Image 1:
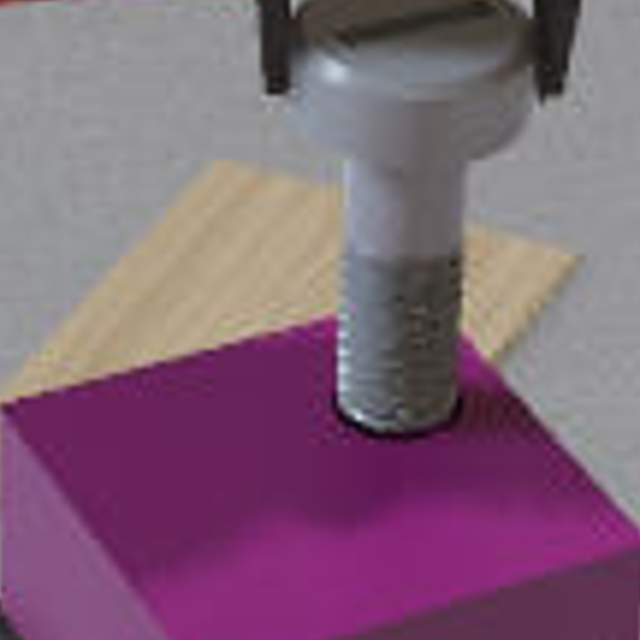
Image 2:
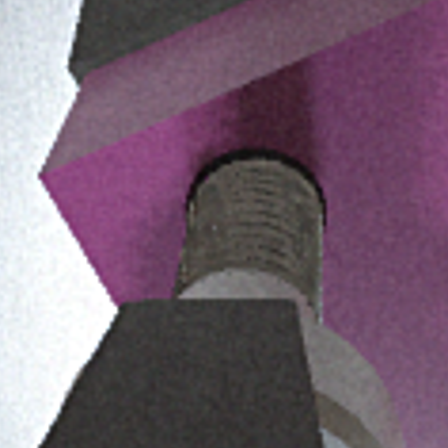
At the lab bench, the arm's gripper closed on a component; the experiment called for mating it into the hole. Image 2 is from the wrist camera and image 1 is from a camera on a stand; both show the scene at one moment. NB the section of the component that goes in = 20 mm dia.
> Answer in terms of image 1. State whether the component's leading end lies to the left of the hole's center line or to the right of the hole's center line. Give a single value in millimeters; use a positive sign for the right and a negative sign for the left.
0
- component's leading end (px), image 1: [396, 397]
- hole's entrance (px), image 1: [397, 402]
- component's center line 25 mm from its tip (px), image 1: [402, 270]
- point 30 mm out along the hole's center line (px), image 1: [404, 249]
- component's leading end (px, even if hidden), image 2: [257, 217]
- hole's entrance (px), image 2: [255, 213]
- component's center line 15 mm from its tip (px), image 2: [251, 268]
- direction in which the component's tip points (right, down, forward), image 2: [-0.02, -0.32, 0.95]
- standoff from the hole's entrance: 1 mm
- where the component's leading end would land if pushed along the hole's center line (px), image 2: [257, 214]
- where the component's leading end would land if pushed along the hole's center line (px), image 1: [395, 403]
